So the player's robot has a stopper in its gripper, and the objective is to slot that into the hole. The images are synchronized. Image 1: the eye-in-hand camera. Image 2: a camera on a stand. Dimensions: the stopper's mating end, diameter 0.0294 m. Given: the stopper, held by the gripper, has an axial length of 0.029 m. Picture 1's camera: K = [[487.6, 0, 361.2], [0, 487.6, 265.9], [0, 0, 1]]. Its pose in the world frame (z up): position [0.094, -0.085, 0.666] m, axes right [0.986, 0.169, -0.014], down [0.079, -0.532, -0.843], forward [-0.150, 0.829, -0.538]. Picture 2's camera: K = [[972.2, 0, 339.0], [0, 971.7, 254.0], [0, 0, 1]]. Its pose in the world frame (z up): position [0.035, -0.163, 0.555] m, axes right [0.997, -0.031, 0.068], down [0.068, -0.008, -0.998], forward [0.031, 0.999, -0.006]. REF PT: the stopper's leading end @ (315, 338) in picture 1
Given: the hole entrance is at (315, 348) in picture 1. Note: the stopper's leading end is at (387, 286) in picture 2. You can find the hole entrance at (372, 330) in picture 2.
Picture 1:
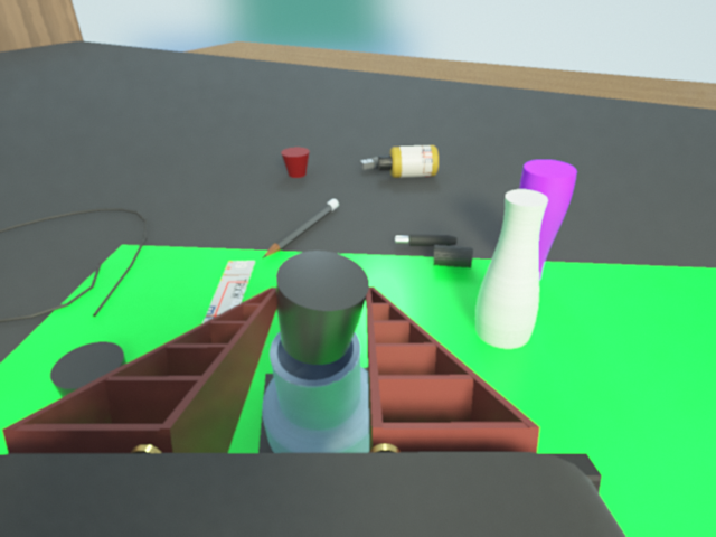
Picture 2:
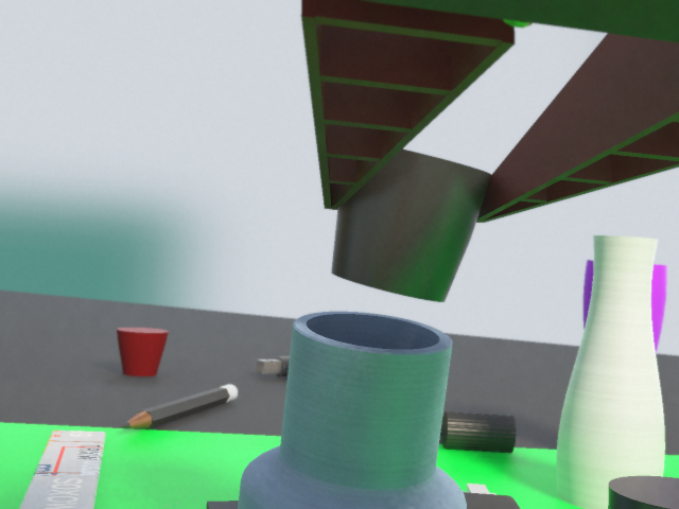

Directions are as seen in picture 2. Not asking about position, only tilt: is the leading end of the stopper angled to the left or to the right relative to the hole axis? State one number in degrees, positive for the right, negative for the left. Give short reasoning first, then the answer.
Leading end at (387, 286)
20 mm back along its center line: (410, 196)
If it were straight, that would be at (399, 195)
The difference has a component of 11.7 px to the right
At about 4.69 px/mm, that's 11.7 / 4.69 = 2.5 mm
Its rear end leans asin(2.5 / 20) = 7° that way, so its leading end points to the left
=> -7
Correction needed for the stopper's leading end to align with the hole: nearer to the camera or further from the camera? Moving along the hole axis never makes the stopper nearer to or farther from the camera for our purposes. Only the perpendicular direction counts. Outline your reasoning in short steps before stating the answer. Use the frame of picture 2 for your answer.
Picture 2: leading end at (387, 286), hole at (372, 330)
Picture 1: leading end at (315, 338), hole at (315, 348)
Let g be the gap along the axis, d the offset away from picture 2's camera, and s the offset to the right in picture 2
s ≈ 2.1 mm
In picture 2 it looks 9.8 mm out along the axis: 0.97 g + 0.24 d = 9.8
In picture 1 it looks 3.6 mm out along the axis: 0.63 g + 0.72 d - 0.31 s = 3.6
Solving: g = 11.0 mm, d = -3.7 mm
=> further
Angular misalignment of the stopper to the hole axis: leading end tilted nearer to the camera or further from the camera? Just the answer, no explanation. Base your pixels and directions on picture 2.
nearer
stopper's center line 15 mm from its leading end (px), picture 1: (319, 308)
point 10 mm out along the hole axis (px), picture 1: (313, 331)
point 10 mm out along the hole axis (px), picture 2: (378, 286)
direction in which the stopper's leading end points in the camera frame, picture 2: [-0.24, 0.97, 0.06]
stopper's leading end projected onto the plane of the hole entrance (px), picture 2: (381, 335)
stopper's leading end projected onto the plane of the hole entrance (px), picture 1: (317, 356)
